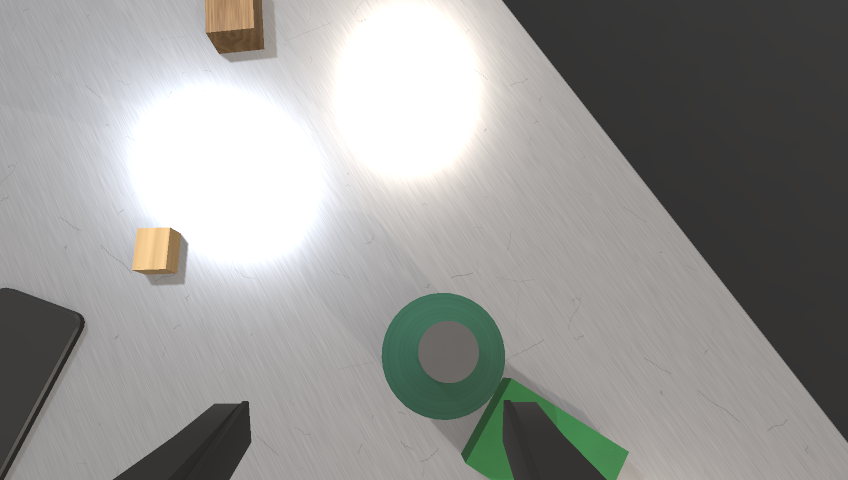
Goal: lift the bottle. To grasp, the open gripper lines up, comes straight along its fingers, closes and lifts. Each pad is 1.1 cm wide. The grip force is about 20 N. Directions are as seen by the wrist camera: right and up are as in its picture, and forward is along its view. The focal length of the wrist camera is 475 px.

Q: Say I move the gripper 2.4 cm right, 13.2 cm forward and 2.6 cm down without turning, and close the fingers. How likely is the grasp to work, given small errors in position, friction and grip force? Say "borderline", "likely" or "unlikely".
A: borderline
